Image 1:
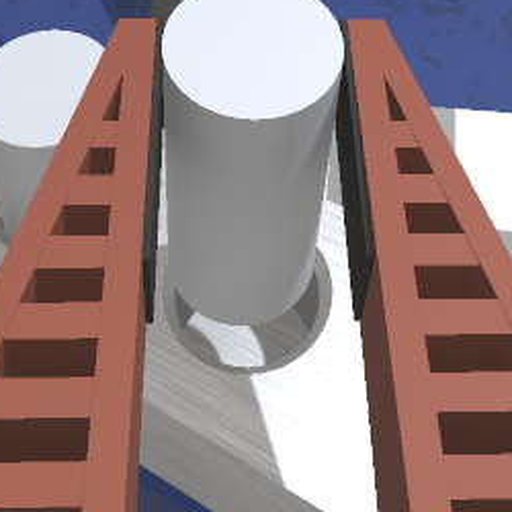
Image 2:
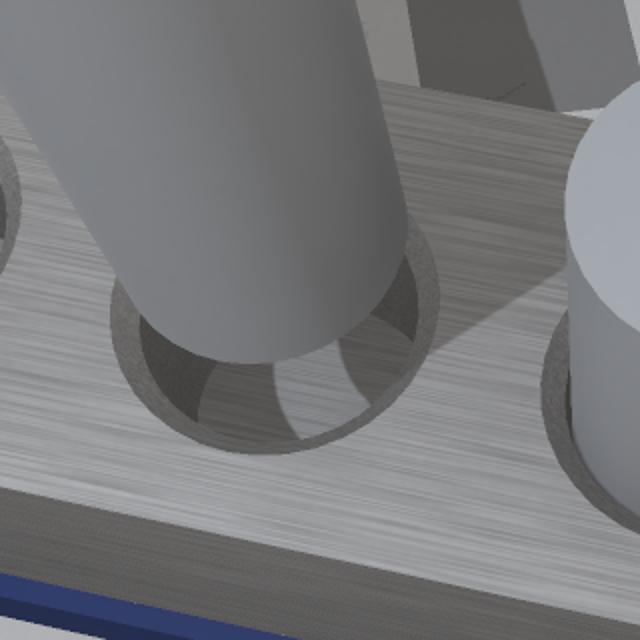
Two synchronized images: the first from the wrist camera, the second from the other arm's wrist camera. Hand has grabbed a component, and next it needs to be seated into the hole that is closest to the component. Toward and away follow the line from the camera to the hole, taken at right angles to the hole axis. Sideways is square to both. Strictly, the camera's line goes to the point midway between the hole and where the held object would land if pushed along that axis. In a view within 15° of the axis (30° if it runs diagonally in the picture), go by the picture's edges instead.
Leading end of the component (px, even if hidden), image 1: (240, 257)
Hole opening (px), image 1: (247, 287)
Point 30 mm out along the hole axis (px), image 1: (249, 181)
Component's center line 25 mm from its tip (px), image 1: (246, 163)
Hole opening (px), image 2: (274, 302)
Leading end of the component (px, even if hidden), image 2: (264, 237)
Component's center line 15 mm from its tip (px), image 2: (217, 124)
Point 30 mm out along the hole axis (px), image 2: (188, 79)
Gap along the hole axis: 9.5 mm
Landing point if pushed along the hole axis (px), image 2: (286, 296)
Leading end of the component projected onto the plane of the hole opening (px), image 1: (240, 288)
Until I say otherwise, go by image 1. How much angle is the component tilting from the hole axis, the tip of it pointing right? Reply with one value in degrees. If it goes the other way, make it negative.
-1
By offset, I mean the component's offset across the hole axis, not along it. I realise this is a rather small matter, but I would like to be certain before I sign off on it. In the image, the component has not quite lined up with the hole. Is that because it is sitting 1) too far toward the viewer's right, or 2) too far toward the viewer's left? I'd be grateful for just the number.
2
